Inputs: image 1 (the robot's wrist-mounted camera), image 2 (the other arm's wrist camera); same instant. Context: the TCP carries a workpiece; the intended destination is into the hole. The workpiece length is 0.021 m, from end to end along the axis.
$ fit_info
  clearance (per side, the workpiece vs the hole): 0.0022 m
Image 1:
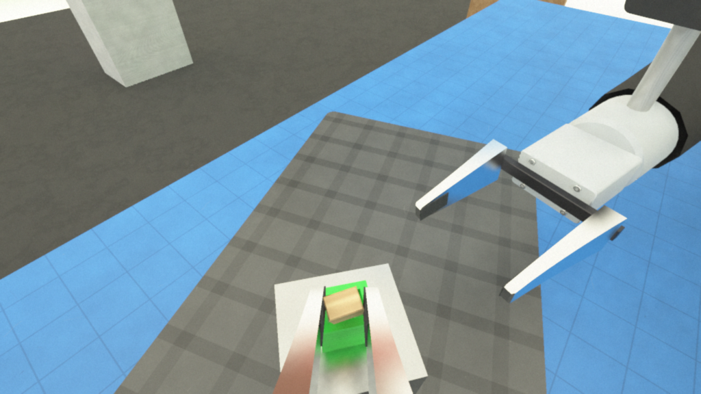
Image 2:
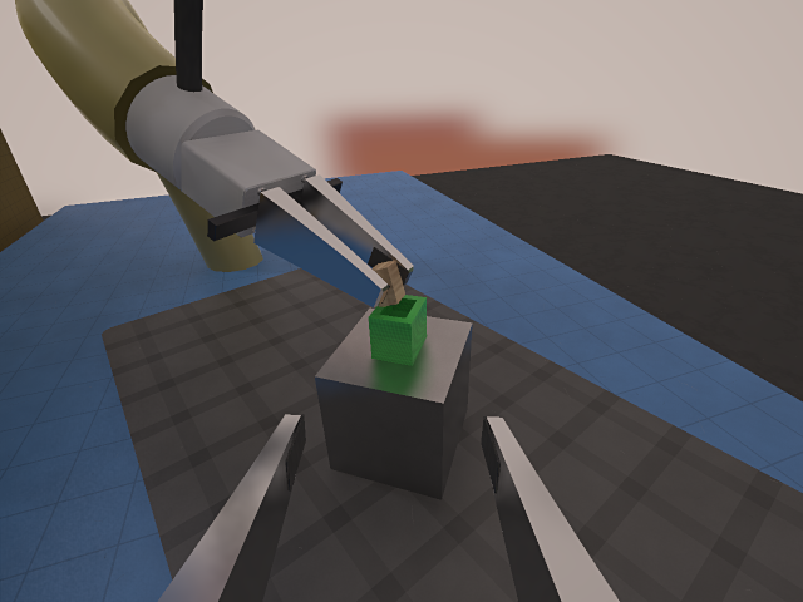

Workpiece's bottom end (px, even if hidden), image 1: (346, 308)
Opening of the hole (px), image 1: (344, 305)
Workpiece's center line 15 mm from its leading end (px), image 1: (343, 304)
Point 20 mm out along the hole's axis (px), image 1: (344, 287)
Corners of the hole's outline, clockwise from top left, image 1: (322, 296), (360, 288), (367, 315), (327, 323)
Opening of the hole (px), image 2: (398, 307)
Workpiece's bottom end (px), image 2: (392, 301)
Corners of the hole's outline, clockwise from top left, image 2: (392, 296), (417, 300), (405, 318), (379, 314)
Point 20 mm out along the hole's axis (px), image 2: (397, 274)
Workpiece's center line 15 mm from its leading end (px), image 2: (385, 276)
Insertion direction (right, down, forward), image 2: [0.03, 0.87, 0.48]
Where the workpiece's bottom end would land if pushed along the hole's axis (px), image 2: (393, 306)
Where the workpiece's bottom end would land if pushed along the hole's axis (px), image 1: (346, 310)
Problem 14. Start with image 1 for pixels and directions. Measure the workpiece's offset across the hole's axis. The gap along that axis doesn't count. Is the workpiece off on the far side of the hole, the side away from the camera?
No
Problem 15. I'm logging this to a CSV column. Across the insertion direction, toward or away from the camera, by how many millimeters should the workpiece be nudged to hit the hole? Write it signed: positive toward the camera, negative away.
-3.1
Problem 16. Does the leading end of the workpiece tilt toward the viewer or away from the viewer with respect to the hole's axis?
Away
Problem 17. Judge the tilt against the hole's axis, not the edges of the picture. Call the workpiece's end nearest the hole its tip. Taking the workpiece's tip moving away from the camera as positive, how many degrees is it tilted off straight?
19°
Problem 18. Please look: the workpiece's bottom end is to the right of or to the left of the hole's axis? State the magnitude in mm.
0.9 mm right
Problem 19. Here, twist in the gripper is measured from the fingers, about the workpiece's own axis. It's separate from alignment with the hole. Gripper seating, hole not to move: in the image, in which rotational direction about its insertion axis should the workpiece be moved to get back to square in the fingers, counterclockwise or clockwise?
Clockwise
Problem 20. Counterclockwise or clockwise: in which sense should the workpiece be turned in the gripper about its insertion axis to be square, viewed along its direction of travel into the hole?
Clockwise
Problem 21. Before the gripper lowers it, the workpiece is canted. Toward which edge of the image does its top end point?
Left
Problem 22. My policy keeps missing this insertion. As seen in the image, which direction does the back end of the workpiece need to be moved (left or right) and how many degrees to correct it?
Right, 4 degrees
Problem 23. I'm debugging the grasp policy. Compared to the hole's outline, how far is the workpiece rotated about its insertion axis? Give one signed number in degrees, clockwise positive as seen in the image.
-5°
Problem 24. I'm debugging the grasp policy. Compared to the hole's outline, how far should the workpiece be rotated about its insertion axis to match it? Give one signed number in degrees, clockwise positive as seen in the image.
5°
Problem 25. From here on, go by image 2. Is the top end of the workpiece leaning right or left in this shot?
Left.
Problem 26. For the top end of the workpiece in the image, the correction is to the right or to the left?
right
